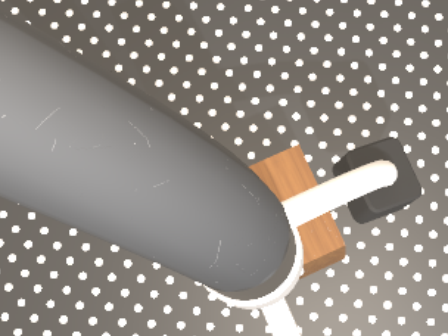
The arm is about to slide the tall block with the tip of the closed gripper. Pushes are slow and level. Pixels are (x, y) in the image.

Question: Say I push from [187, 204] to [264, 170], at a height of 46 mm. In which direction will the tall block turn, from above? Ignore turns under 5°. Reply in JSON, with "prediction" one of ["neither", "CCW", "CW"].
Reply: {"prediction": "CW"}
